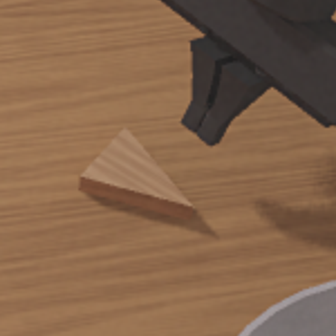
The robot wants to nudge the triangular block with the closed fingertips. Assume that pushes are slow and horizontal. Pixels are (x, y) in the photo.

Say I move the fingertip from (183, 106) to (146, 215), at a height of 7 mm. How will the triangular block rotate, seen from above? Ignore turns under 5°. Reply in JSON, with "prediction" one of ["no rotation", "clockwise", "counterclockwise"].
{"prediction": "clockwise"}
